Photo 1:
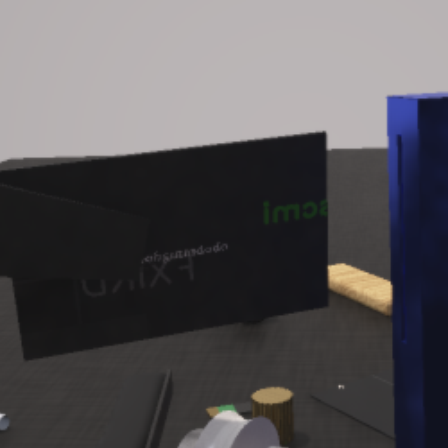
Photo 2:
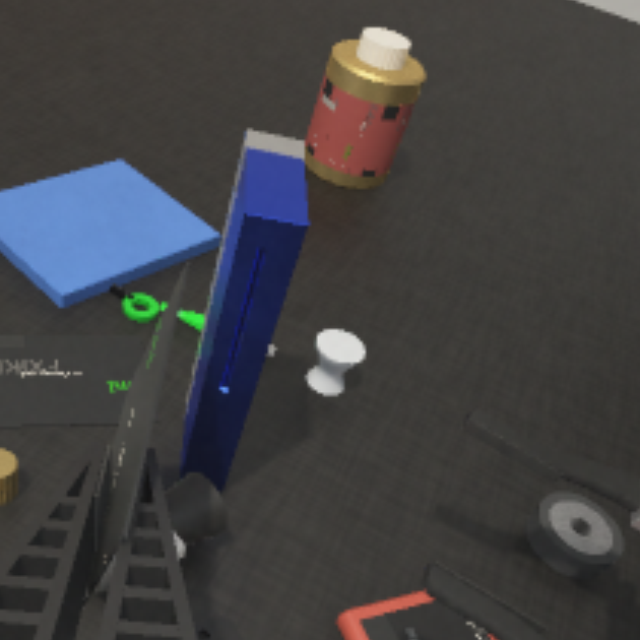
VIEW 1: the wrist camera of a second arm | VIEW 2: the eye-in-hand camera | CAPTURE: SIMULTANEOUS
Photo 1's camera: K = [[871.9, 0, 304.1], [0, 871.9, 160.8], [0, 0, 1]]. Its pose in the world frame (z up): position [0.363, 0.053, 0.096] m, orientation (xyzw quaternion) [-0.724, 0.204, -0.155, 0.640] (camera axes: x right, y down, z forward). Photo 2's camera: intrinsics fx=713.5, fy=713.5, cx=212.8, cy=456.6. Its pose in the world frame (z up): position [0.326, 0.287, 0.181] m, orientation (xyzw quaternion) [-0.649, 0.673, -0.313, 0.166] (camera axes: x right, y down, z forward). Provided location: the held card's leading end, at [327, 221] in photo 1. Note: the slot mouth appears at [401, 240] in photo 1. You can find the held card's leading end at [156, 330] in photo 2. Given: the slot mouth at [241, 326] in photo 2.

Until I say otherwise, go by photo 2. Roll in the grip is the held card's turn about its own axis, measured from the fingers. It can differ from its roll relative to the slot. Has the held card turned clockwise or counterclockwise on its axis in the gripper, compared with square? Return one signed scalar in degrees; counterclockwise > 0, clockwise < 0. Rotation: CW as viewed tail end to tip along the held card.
-17
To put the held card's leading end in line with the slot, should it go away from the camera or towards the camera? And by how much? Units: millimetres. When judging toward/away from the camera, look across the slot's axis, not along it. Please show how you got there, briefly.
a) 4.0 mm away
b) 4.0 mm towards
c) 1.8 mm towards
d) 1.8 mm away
Photo 2: tip at [156, 330], slot at [241, 326]
Photo 1: tip at [327, 221], slot at [401, 240]
Let g be the gap along the axis, d the offset away from photo 2's camera, and s the offset to the right in photo 2
s ≈ -25.0 mm
In photo 2 it looks 1.7 mm out along the axis: 0.63 g + 0.78 d + 0.07 s = 1.7
In photo 1 it looks 20.1 mm out along the axis: 0.9 g + 0.07 d - 0.44 s = 20.1
Solving: g = 10.4 mm, d = -4.0 mm
Answer: a
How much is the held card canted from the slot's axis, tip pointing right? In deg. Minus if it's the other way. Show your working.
Tip at [156, 330]
50 mm back along its center line: [122, 464]
If it were straight, that would be at [136, 460]
The difference has a component of 14.3 px left
At about 4.07 px/mm, that's 14.3 / 4.07 = 3.5 mm
Its tail end leans asin(3.5 / 50) = 4° that way, so its tip points right
Answer: +4
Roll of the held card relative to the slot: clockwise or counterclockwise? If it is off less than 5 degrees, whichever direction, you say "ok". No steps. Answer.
Clockwise
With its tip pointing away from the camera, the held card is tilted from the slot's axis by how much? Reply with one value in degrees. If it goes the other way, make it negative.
-2
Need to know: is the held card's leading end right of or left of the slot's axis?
Left
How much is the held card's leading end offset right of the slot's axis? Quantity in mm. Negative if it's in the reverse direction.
-25.0
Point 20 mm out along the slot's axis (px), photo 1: [331, 249]
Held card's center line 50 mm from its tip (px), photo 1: [151, 248]
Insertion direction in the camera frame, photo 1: [0.93, -0.08, 0.35]
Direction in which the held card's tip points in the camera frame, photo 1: [0.95, -0.12, 0.28]
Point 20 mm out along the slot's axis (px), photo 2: [239, 370]
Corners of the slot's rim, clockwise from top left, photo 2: [258, 253], [263, 254], [226, 387], [222, 386]
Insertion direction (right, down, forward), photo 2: [0.05, -0.76, 0.65]
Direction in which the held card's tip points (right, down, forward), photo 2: [0.12, -0.77, 0.62]
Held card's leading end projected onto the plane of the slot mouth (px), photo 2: [160, 307]
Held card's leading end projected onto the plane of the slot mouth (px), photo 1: [361, 218]
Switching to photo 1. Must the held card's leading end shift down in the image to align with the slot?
Yes
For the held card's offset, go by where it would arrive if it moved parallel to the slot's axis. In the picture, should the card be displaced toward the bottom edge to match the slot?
Yes
